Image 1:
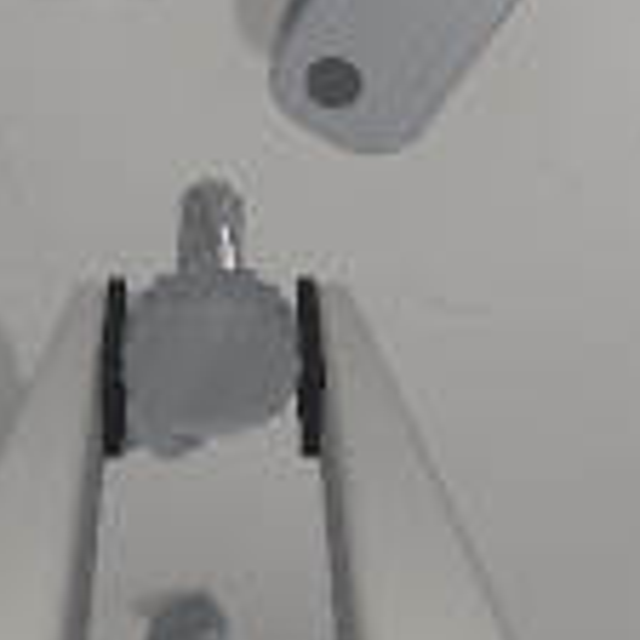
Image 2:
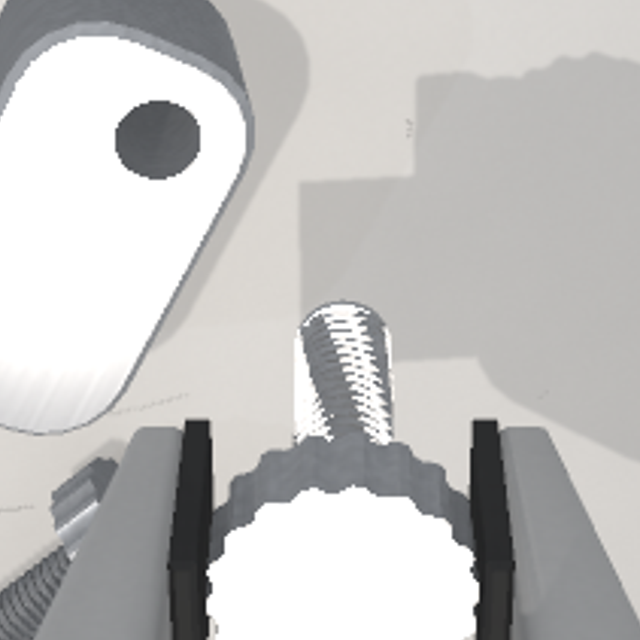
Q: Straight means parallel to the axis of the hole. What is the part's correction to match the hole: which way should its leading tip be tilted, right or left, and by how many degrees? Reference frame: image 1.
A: Right, 9 degrees
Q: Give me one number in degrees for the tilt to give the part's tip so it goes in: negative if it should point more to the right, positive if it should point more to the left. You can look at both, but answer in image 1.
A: -9°
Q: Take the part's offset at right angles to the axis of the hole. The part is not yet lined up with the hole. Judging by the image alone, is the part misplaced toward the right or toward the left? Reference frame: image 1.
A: Toward the left
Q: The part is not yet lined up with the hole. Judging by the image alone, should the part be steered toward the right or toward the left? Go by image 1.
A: Toward the right
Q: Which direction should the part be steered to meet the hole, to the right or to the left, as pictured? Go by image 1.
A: It should be steered to the right.
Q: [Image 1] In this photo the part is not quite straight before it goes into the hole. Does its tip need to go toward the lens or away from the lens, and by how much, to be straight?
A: Toward the lens, 2°
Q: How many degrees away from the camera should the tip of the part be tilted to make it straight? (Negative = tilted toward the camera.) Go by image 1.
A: -2°
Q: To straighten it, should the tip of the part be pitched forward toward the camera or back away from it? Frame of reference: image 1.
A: The tip should be pitched forward toward the camera.
